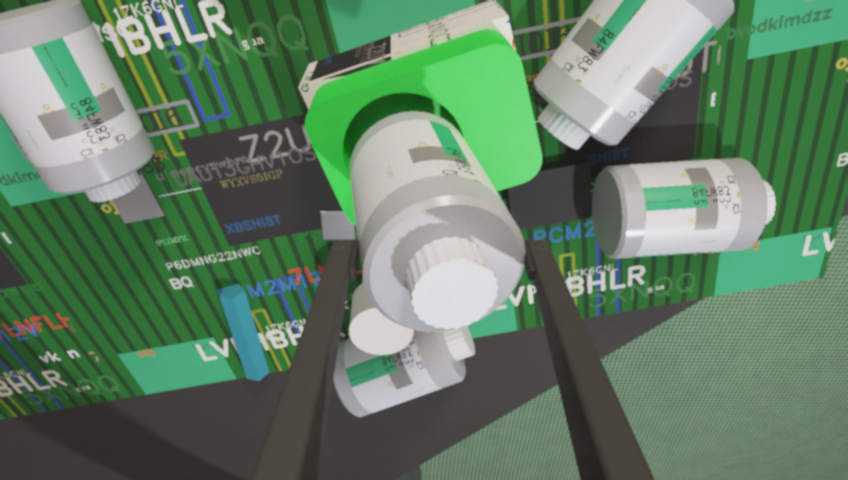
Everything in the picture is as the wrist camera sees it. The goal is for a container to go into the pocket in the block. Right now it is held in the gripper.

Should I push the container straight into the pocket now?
No. Swing the container's rear end 7 deg to the left, pivoting on its leading end. Move the container 2.3 mm to the left and 3.4 mm nearer to the camera. Then slide it straight in.
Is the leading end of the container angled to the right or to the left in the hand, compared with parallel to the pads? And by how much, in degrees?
Left, 10 deg
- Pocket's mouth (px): [404, 152]
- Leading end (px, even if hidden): [410, 168]
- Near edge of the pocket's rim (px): [401, 92]
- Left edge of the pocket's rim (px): [343, 155]
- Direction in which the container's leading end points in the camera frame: [-0.17, -0.53, 0.83]
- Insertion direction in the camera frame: [-0.05, -0.55, 0.83]
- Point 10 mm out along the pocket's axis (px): [404, 162]
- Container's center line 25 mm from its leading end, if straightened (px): [411, 196]
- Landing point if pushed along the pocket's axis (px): [409, 159]
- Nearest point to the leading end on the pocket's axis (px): [404, 162]
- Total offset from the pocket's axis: 4.1 mm
